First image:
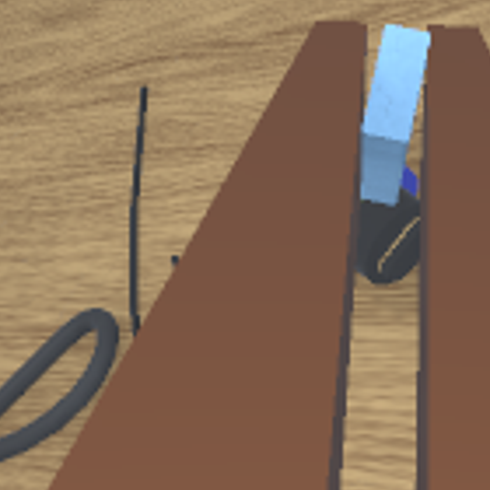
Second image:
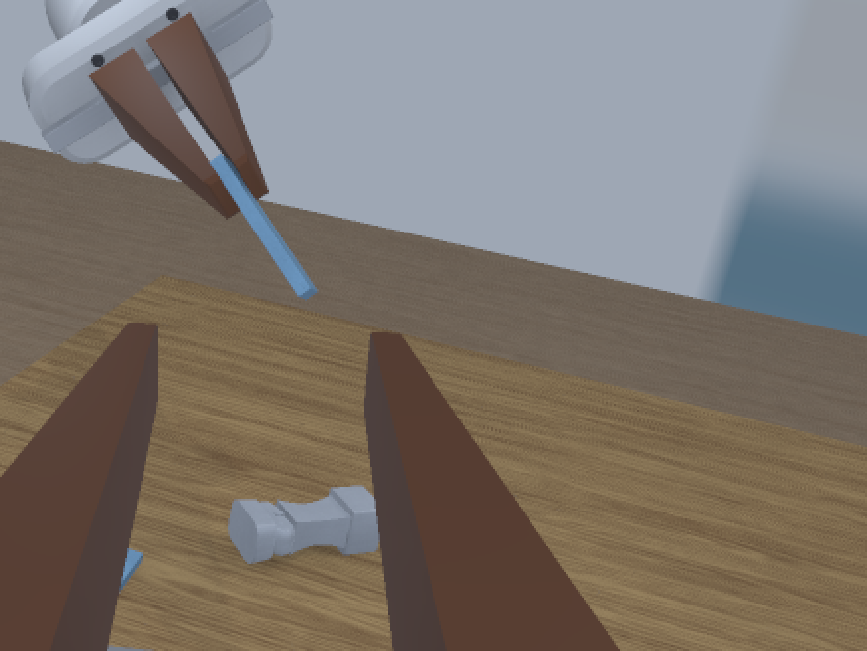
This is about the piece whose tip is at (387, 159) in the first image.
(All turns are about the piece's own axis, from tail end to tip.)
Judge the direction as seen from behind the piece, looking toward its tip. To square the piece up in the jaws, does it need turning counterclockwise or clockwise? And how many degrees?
counterclockwise, 9.9 degrees
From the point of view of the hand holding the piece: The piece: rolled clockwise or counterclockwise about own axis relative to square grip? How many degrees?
clockwise, 9.9 degrees
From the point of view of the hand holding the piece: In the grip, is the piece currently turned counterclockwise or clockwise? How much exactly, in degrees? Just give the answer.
clockwise, 9.9 degrees
